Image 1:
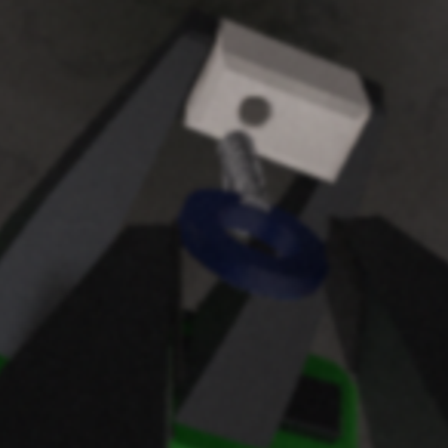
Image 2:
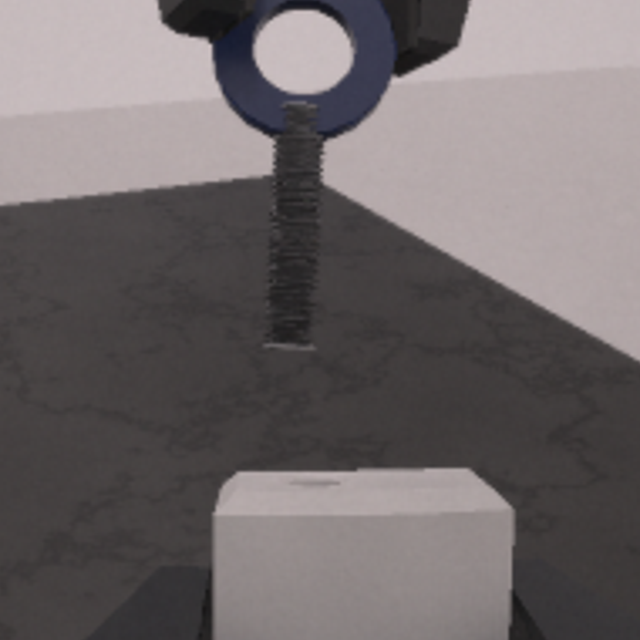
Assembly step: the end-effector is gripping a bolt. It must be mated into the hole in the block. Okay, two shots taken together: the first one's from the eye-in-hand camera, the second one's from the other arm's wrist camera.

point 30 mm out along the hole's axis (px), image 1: (257, 186)
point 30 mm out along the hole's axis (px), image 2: (315, 212)
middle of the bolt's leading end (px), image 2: (288, 349)

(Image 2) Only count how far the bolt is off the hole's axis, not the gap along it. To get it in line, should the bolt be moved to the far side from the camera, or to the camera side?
To the far side from the camera, 1.3 mm.

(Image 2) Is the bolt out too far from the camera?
No

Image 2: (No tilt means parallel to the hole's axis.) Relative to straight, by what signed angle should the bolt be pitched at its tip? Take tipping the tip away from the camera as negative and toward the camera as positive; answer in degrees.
-4°

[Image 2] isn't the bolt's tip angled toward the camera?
yes
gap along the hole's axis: 14.9 mm
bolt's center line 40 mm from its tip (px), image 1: (257, 263)

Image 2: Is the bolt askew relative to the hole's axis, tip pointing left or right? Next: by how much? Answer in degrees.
left, 3 degrees

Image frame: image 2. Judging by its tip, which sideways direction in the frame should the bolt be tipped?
Right
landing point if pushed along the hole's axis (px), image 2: (287, 482)
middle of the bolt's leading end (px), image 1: (237, 145)
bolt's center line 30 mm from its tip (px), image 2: (302, 84)
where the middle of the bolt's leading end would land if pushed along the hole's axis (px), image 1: (237, 111)
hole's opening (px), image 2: (314, 480)
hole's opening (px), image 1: (255, 112)

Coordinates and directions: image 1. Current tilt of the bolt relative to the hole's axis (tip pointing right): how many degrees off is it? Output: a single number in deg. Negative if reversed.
-4
